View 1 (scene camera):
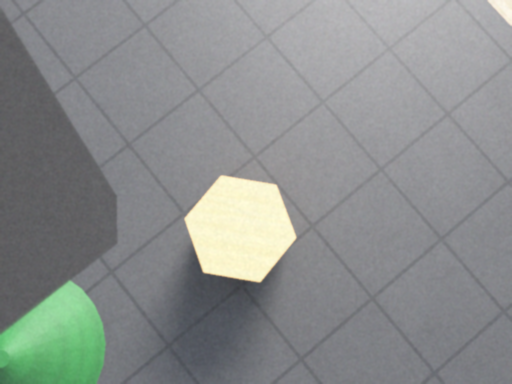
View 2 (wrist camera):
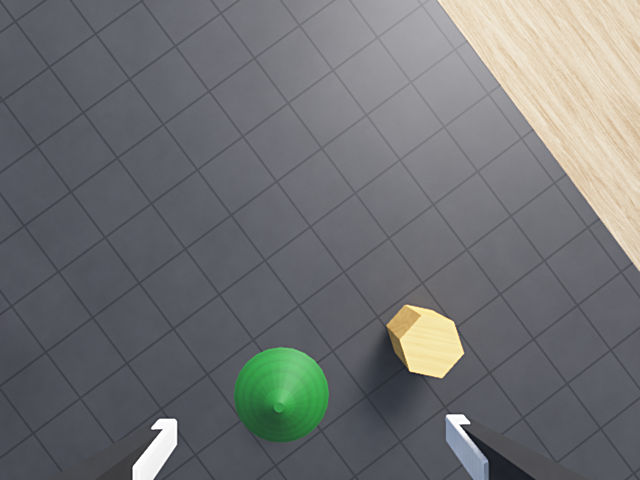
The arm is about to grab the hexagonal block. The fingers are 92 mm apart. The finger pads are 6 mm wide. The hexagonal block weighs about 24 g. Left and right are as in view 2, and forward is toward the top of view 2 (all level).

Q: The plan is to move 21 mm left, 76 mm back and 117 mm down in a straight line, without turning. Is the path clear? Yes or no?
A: Yes
